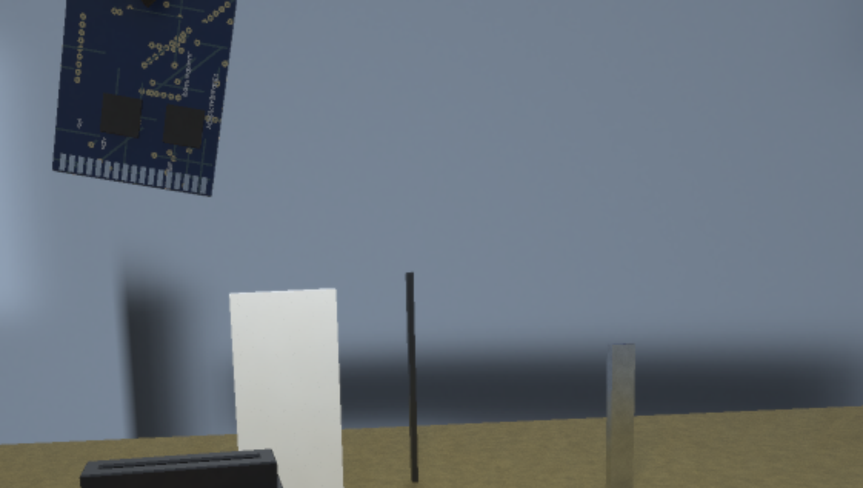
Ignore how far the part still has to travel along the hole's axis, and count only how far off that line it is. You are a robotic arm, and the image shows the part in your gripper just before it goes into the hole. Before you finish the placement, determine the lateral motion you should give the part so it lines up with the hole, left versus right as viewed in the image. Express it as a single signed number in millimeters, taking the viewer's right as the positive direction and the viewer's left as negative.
+7 mm

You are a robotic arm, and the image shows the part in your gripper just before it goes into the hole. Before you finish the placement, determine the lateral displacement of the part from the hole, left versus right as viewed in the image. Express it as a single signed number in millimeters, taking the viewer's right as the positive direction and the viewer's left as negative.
-7 mm

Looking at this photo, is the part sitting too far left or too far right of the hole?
It's sitting too far left.

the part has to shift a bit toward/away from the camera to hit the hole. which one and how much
toward, 12 mm

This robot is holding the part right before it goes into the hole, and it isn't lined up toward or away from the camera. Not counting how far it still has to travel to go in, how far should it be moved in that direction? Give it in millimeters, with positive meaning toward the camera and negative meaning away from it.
+12 mm

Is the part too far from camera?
Yes

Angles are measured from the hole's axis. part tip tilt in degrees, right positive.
-10.4

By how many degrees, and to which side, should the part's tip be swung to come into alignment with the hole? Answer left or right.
10.4 degrees, right

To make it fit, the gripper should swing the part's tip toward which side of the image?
Right
